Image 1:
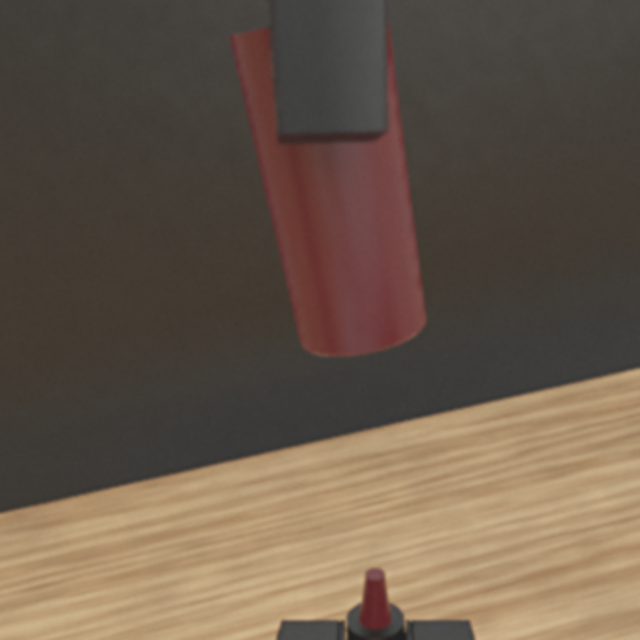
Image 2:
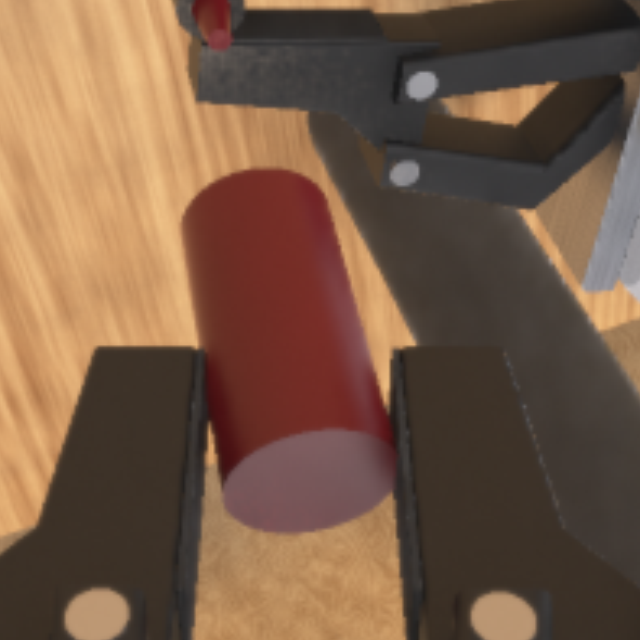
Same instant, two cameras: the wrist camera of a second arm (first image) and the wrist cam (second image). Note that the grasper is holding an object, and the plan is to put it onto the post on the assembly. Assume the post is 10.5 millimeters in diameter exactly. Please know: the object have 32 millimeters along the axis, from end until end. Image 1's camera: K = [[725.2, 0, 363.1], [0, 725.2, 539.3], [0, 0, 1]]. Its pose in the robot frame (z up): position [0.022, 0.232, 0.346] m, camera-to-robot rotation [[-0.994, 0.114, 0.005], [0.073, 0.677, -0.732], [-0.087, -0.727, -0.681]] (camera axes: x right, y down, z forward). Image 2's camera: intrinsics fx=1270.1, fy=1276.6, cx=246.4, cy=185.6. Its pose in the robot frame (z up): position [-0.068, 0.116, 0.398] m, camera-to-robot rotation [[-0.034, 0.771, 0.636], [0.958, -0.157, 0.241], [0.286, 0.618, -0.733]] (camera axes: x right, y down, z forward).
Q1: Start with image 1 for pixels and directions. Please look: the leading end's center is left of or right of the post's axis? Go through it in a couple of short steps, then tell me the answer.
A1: Leading end at (363, 331), post at (375, 573)
Gap along the axis ≈ 37.3 mm
Pushed straight on, it lands at (366, 569)
Its miss has a component of 9.0 px left
Scale that way ≈ 6.51 px/mm
Offset = 9.0 / 6.51 = 1.4 mm
Answer: left
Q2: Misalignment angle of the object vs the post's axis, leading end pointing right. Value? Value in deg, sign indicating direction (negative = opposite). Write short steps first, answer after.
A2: Leading end at (363, 331)
20 mm back along its center line: (331, 154)
If it were straight, that would be at (360, 151)
The difference has a component of 29.3 px left
At about 9.14 px/mm, that's 29.3 / 9.14 = 3.2 mm
Its tail end leans asin(3.2 / 20) = 9° that way, so its leading end points right
Answer: +9
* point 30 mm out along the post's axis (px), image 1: (374, 389)
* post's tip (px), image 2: (219, 40)
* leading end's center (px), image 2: (255, 221)
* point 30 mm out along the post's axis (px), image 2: (255, 171)
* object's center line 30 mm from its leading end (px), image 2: (307, 463)
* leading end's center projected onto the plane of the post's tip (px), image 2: (211, 50)
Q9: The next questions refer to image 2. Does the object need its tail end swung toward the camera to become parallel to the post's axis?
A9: yes
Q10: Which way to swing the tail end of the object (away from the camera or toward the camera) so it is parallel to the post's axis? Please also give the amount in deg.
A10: toward, 9°
